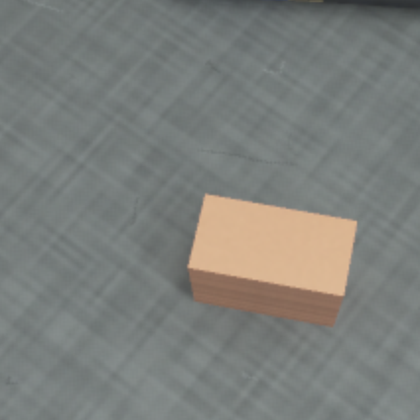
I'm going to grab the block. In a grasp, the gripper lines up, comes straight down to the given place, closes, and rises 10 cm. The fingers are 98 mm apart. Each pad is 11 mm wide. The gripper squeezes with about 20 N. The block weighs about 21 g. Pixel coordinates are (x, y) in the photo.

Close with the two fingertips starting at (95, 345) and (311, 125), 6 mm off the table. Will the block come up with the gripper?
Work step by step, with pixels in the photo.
Way in: clear.
The fingers overlap it by 17 mm from their tips.
They meet a corner or a slope.
That's too steep for friction to hold.
Answer: No
